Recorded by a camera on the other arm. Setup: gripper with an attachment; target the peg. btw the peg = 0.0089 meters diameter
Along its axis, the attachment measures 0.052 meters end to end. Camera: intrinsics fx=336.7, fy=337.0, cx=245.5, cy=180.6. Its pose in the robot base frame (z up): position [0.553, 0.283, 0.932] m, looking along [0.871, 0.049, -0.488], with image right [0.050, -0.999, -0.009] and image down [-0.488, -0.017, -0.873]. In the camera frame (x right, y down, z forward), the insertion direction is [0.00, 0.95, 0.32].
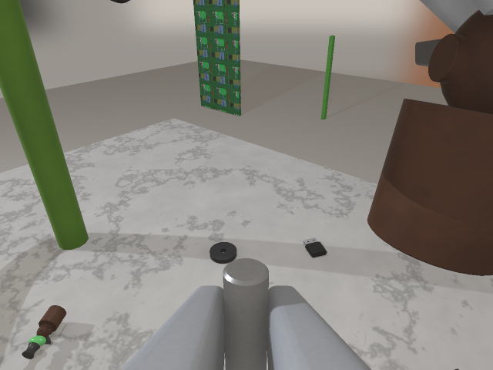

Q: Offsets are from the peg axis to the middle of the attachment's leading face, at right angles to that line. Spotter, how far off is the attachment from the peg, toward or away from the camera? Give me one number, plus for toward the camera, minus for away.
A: +2.6 mm
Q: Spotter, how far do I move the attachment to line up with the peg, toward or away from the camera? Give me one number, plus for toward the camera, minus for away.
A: -2.6 mm
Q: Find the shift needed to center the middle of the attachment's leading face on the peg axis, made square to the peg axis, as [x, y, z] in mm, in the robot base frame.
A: [8.9, 28.5, -1.6]
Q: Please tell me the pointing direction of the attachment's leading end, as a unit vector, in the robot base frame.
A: [-0.19, 0.16, -0.97]
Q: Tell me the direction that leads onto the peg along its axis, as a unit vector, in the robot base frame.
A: [-0.18, 0.00, -0.98]
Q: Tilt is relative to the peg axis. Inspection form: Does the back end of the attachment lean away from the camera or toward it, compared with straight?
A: The back end leans 3° away from the camera.
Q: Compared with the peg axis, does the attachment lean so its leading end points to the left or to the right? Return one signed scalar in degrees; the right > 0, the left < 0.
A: -9
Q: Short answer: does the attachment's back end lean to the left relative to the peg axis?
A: No
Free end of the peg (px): (245, 269)
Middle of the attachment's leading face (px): (431, 239)
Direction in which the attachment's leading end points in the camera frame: [-0.16, 0.94, 0.32]
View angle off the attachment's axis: 70 degrees
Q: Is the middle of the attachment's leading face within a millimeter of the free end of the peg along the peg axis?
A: No
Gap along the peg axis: 12.1 mm
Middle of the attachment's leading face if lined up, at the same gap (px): (245, 211)
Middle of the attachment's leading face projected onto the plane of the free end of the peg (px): (417, 305)
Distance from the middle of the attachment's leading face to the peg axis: 29.9 mm
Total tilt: 9 degrees
